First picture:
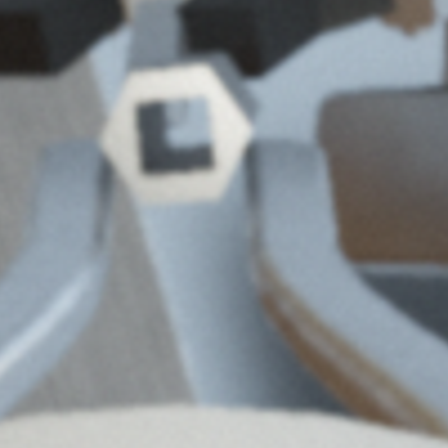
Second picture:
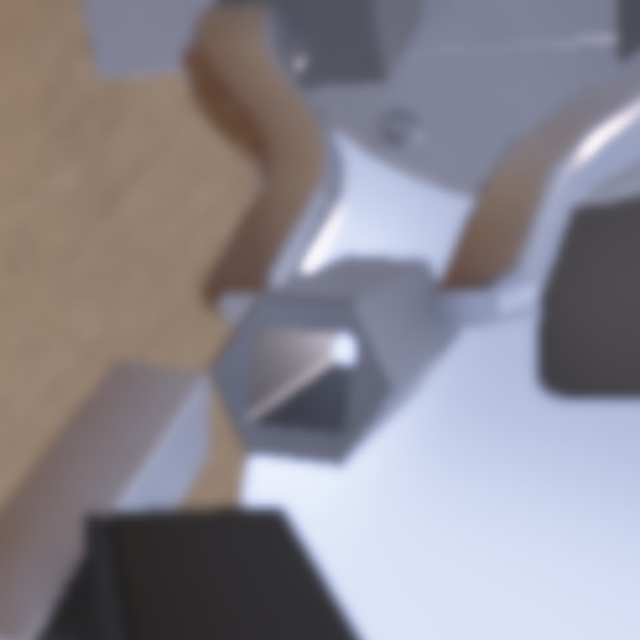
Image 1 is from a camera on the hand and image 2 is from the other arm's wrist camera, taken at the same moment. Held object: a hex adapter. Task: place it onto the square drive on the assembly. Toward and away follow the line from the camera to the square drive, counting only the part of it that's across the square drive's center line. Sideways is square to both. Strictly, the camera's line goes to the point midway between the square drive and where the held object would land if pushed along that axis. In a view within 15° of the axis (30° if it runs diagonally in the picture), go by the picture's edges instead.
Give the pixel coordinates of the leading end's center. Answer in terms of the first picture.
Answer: (198, 111)
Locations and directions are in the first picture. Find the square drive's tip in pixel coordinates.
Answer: (154, 109)
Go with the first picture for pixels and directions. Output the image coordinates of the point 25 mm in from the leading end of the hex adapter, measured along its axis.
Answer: (179, 131)
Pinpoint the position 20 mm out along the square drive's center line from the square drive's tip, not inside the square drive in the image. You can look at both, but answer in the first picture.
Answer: (148, 183)
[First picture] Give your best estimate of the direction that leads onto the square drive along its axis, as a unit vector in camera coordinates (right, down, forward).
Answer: [0.02, -0.39, 0.92]
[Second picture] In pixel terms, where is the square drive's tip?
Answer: (167, 400)
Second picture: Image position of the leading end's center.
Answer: (299, 381)
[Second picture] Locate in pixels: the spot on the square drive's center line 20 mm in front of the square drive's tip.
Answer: (257, 271)
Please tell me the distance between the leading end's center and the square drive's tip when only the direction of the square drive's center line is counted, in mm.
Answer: 11.6 mm
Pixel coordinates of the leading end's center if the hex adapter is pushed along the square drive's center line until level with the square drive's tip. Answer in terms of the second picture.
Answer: (251, 464)
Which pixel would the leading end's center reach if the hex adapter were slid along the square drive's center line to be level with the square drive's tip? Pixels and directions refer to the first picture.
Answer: (199, 72)
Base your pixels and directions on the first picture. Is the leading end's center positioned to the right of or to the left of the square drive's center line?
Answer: right
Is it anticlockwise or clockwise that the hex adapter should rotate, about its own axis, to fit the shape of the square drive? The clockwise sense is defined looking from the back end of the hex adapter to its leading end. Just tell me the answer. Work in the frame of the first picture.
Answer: anticlockwise
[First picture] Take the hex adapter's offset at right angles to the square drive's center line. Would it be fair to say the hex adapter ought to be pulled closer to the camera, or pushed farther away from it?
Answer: pushed
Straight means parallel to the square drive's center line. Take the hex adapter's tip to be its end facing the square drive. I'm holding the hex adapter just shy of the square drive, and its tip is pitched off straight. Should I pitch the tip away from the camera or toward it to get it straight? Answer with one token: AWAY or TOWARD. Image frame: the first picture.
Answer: TOWARD
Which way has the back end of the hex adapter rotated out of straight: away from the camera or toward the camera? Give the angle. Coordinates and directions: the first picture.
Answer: Toward the camera, 17.7°
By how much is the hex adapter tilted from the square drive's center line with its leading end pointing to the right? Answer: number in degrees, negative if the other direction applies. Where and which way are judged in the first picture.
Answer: 4.5
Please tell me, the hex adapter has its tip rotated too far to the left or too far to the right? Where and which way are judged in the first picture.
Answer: Too far to the right.
